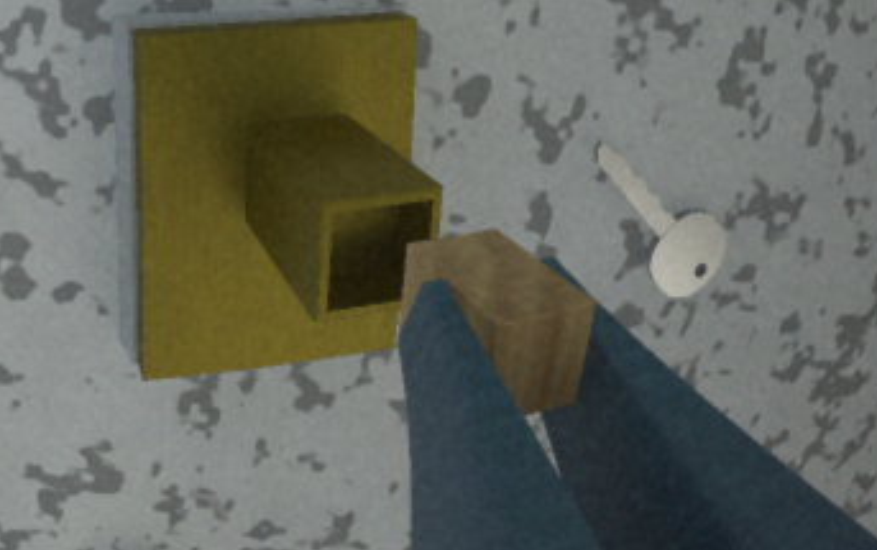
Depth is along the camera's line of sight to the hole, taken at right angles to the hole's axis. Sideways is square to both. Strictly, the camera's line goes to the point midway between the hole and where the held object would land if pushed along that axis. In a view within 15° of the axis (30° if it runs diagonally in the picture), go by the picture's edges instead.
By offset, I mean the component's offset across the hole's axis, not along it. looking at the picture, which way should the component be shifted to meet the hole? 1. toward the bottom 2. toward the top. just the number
1
